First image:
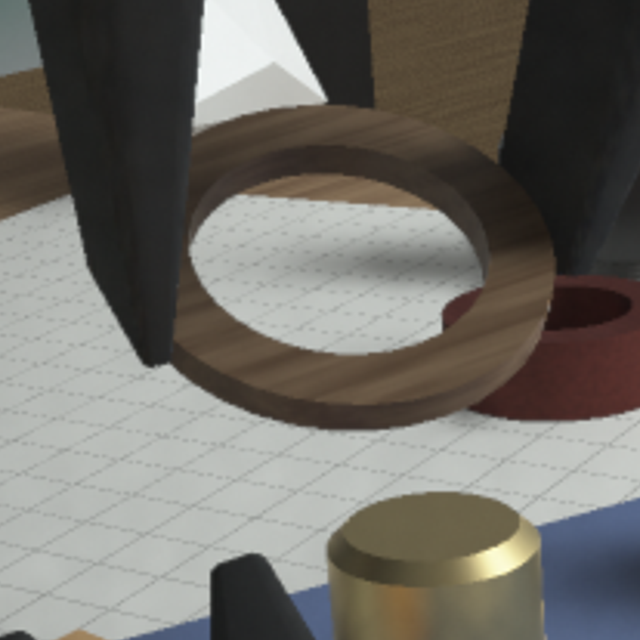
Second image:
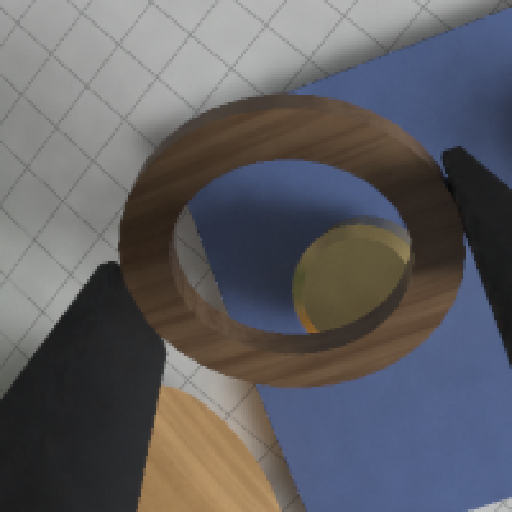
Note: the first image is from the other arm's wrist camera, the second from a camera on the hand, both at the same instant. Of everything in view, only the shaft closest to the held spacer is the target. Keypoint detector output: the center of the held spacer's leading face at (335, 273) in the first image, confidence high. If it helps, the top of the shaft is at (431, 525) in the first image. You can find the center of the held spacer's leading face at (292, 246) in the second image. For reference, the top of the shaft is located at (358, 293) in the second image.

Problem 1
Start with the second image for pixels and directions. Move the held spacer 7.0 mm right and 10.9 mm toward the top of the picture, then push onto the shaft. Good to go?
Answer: No. That move goes the wrong way. Swing the held spacer's back end 5.7° left and 29.2° toward the top of the picture, pivoting on its leading end. Move the held spacer 7.0 mm right and 10.9 mm toward the bottom of the picture. Then push it straight on.
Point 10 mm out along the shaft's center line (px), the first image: (425, 436)
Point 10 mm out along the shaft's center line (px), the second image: (353, 305)
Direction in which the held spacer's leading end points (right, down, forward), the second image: [0.02, -0.47, 0.88]
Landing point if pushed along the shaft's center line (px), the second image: (316, 228)
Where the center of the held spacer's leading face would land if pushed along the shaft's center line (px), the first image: (352, 495)

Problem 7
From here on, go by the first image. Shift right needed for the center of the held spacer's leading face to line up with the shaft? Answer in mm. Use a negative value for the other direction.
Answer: 8.2
